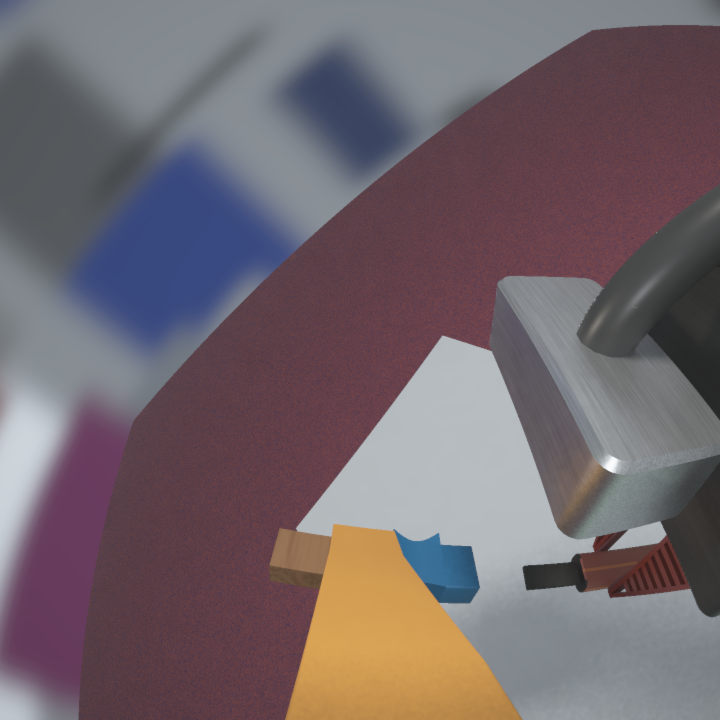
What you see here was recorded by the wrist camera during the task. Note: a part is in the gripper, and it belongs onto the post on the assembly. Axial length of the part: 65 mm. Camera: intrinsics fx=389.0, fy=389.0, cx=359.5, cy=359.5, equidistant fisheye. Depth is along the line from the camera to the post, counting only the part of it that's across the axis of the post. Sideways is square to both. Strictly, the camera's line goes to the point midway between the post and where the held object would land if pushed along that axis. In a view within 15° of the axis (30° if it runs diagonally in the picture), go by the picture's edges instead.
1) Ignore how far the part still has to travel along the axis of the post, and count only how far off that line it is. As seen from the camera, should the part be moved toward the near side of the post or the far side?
far
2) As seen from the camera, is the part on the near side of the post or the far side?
near
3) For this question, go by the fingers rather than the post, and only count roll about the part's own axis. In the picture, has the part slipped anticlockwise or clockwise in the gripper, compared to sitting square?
clockwise
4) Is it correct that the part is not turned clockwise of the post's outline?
Yes
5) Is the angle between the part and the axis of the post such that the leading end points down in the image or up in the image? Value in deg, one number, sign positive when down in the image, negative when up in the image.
2
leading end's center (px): x=471, y=574
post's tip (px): x=524, y=577
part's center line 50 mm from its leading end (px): x=321, y=562
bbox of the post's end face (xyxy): [522, 566, 526, 589]
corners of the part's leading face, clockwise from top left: x=471, y=545, x=480, y=588, x=470, y=604, x=462, y=562
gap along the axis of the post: 23 mm
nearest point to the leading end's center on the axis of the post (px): x=465, y=580
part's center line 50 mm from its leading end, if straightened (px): x=321, y=566
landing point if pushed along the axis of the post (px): x=531, y=572
